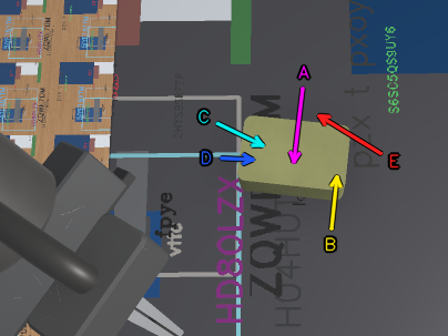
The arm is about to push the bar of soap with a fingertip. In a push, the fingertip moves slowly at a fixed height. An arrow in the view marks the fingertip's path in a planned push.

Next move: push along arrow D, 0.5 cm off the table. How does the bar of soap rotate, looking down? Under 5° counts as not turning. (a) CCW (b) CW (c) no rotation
c
